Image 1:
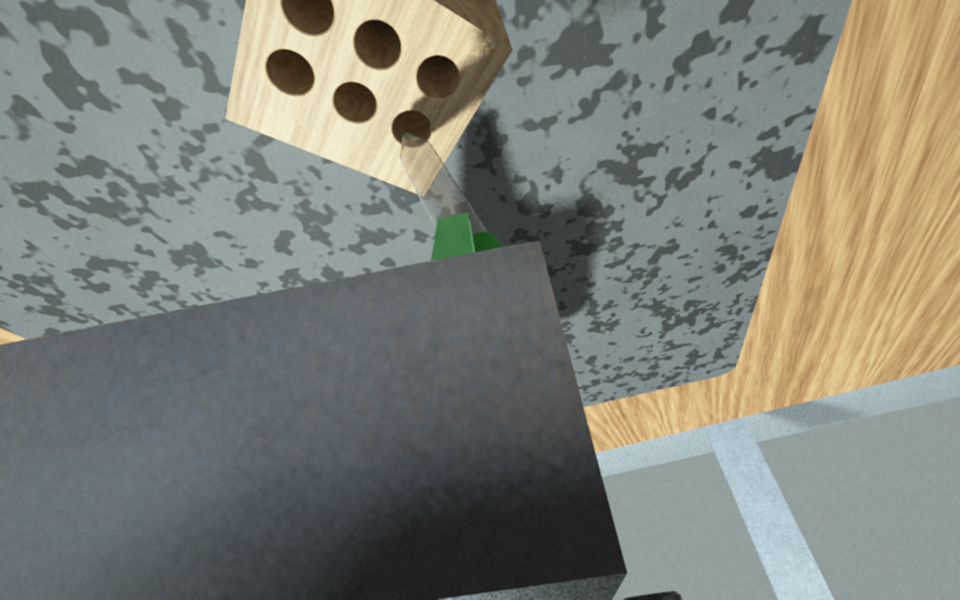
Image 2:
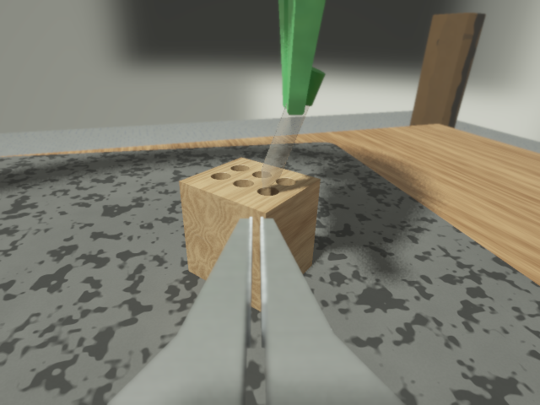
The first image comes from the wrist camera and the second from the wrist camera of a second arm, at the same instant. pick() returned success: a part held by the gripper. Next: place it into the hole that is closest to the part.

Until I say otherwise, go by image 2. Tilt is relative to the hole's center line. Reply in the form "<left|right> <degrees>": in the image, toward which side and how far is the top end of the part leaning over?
right 18
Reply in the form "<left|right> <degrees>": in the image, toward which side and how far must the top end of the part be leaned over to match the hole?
left 18
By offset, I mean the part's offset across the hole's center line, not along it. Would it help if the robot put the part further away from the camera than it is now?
Yes
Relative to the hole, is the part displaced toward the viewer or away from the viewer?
Toward the viewer
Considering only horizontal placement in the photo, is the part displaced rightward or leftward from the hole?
It's displaced leftward.
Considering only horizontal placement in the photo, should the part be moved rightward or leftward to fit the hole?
It should be moved rightward.
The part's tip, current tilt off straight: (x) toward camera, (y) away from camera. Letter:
y
